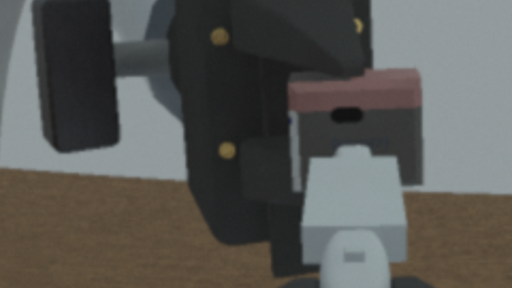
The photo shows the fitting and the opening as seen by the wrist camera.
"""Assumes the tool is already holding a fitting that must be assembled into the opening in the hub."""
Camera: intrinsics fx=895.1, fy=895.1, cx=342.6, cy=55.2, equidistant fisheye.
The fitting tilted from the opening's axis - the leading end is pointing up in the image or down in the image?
Up
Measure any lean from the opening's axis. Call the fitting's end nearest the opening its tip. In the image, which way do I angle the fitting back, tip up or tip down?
Tip down
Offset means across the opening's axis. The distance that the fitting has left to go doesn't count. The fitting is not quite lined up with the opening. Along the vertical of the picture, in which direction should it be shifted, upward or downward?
Upward
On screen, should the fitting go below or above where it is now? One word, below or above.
above
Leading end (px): (353, 151)
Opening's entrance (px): (346, 115)
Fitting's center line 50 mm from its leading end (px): (354, 247)
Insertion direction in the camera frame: [0.00, -0.15, 0.99]
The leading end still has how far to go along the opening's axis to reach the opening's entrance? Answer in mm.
Hard to tell from nearly end-on: probably 8 to 30 mm. A look from the side would help.
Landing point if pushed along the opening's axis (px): (352, 134)
